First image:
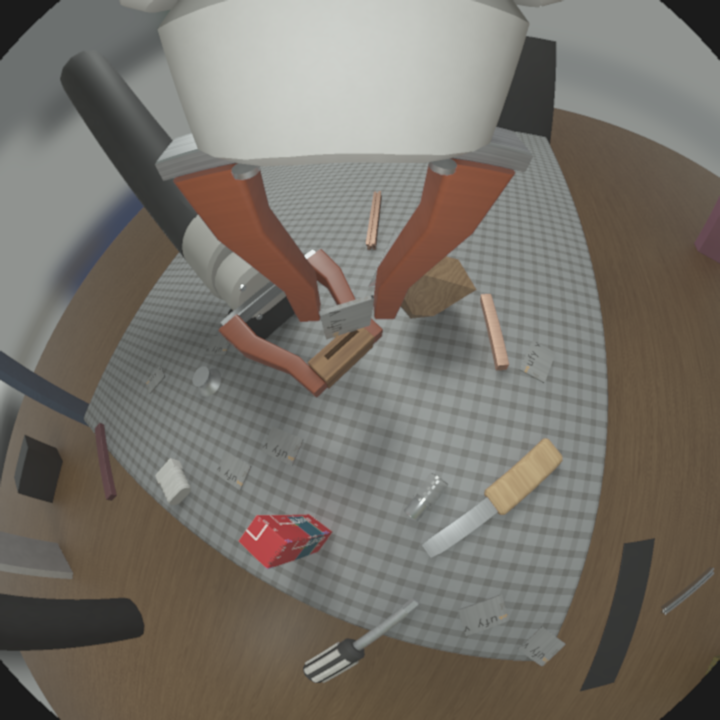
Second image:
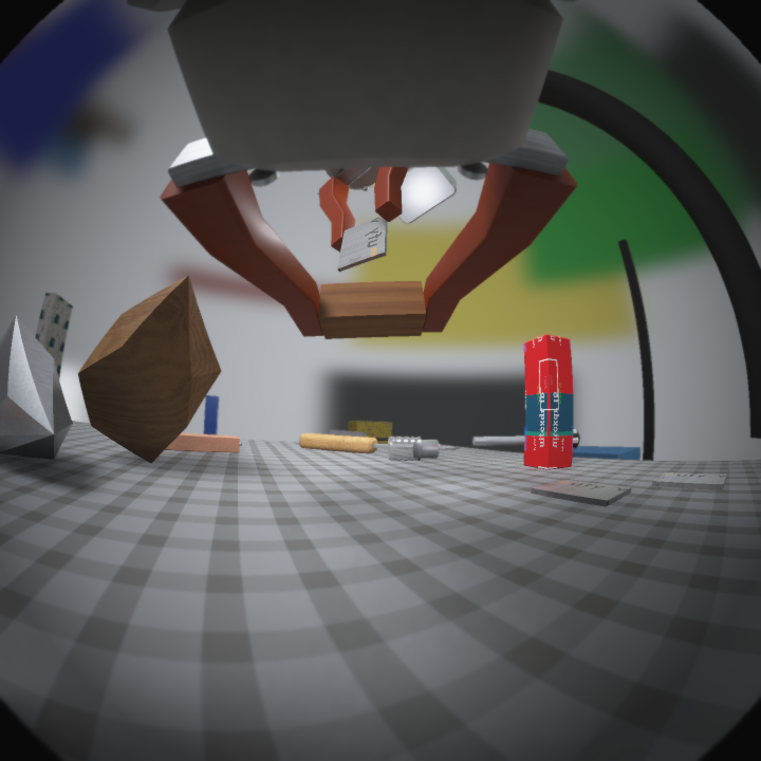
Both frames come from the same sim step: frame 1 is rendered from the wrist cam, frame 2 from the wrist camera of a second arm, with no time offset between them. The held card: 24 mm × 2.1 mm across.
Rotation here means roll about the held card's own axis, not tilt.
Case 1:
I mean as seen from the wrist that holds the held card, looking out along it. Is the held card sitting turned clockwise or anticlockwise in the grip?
anticlockwise

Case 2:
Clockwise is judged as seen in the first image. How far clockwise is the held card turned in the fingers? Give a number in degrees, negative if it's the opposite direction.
-17.3

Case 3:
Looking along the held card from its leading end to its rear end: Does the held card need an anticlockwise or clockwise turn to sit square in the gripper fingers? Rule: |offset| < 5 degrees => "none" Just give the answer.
anticlockwise
